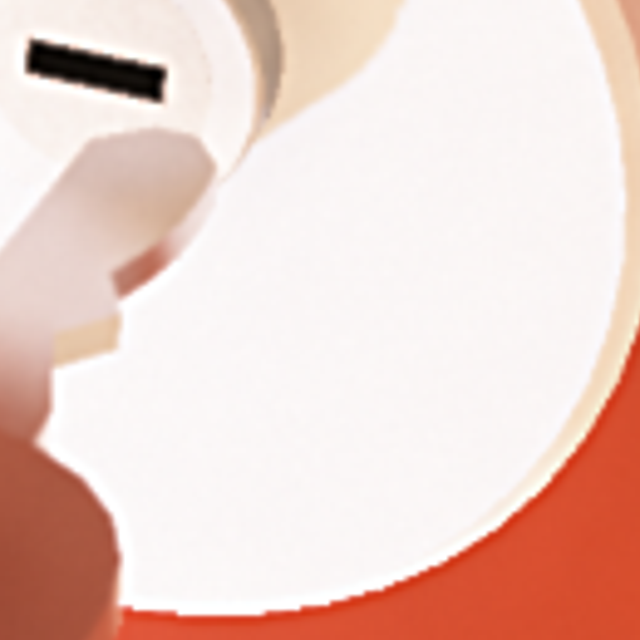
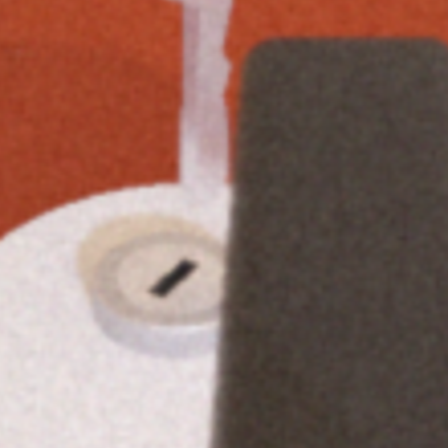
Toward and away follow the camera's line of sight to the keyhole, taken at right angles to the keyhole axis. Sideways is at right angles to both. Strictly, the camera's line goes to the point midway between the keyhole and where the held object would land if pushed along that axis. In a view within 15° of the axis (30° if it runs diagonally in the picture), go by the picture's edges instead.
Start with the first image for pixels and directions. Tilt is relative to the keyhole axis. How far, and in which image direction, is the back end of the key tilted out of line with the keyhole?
2.9° to the left
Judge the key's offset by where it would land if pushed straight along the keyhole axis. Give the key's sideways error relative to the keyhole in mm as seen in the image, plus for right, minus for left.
+6 mm
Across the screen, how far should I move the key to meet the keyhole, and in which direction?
6 mm to the left
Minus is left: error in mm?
6 mm
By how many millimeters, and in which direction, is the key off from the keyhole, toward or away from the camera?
3 mm toward the camera
